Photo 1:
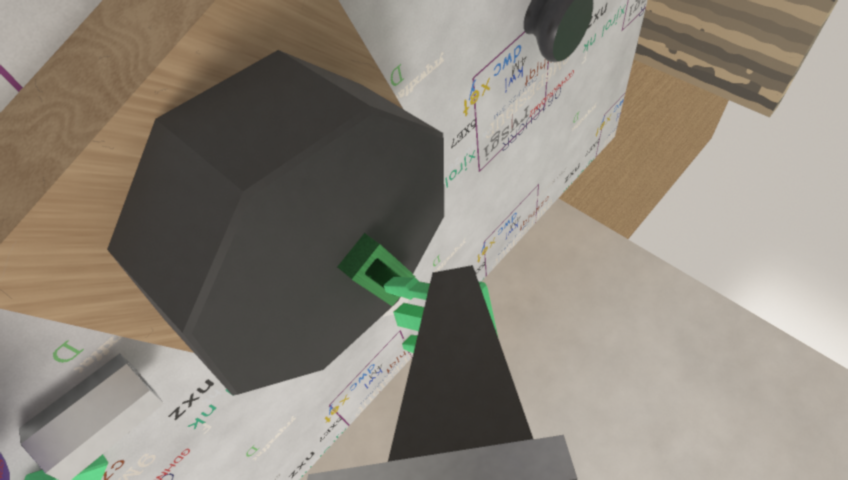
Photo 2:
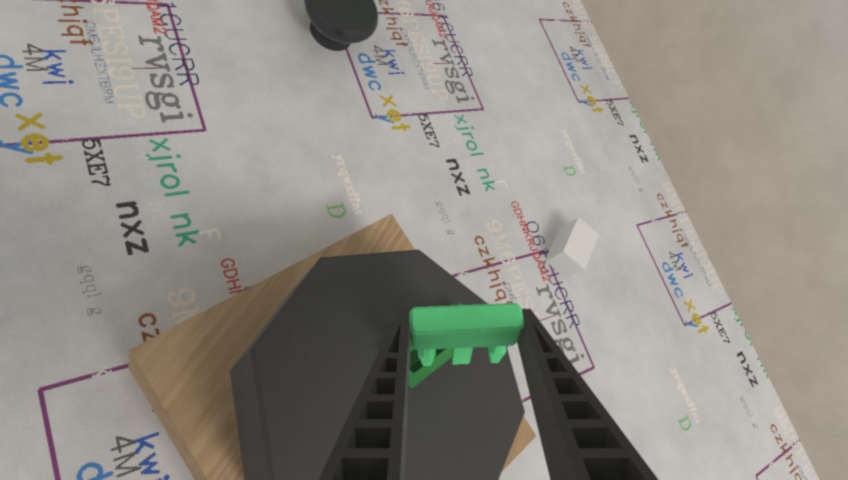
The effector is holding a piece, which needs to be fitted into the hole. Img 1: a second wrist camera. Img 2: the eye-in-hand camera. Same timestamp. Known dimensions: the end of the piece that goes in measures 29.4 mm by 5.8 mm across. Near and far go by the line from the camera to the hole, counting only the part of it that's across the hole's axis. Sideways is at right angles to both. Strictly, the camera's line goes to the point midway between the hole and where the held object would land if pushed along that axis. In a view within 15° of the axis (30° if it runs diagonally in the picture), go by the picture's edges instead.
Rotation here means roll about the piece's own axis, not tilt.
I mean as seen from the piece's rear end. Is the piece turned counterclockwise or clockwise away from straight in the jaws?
counterclockwise
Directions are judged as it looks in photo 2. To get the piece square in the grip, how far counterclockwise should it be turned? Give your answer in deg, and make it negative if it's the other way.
-3
